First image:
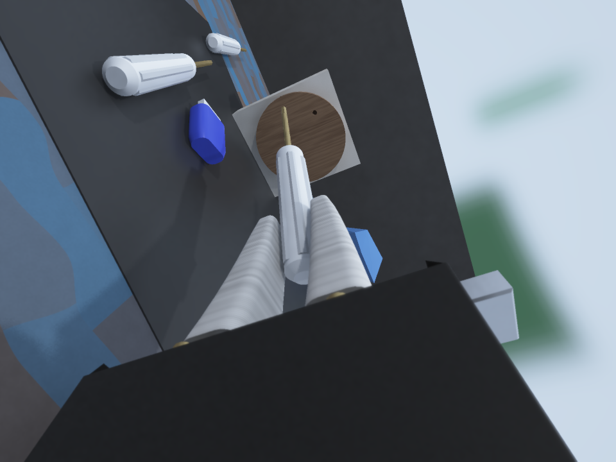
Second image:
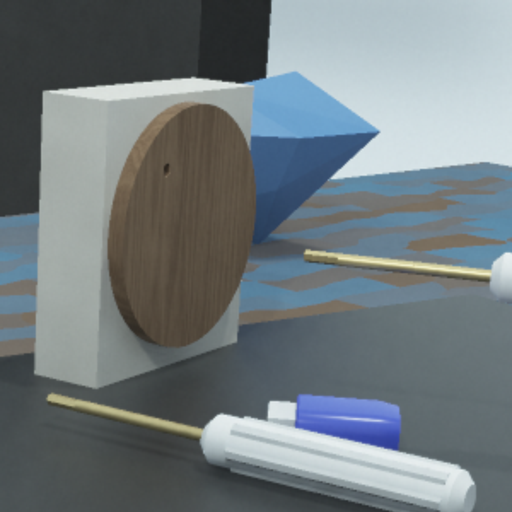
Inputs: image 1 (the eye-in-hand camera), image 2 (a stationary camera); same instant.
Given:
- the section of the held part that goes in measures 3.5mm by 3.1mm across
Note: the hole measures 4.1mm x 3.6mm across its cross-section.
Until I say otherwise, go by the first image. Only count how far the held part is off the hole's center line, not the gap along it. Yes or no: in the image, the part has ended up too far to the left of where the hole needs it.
Yes
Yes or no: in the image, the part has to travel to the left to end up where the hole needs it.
No
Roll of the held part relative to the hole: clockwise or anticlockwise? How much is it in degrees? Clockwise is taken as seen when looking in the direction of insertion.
Unclear from this view: probably between 29° clockwise and 24° anticlockwise. A closer look or another angle would help.
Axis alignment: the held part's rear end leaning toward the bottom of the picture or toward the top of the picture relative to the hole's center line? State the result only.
Down
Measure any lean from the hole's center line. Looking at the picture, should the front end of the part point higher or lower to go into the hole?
lower
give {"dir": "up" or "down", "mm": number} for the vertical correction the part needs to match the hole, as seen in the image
{"dir": "down", "mm": 13}
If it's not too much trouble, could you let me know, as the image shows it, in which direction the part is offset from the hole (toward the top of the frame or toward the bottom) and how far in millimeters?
Toward the top of the frame, 13 mm
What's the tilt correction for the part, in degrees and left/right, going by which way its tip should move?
7° right
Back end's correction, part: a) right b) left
b
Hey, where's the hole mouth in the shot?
(314, 112)
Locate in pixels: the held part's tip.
(283, 108)
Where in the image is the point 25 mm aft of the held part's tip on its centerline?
(285, 127)
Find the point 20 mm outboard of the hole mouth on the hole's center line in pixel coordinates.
(315, 117)
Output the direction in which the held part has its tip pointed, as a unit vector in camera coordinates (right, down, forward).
[-0.12, -0.70, 0.70]
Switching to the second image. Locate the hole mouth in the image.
(167, 170)
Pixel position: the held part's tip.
(304, 255)
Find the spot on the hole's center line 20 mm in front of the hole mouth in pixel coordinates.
(221, 178)
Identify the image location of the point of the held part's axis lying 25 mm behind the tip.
(389, 265)
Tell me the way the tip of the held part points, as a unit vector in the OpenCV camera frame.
[-0.97, -0.13, 0.22]
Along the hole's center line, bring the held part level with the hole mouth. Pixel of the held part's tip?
(128, 223)
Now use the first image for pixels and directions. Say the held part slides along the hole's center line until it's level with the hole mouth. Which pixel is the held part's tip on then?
(289, 96)
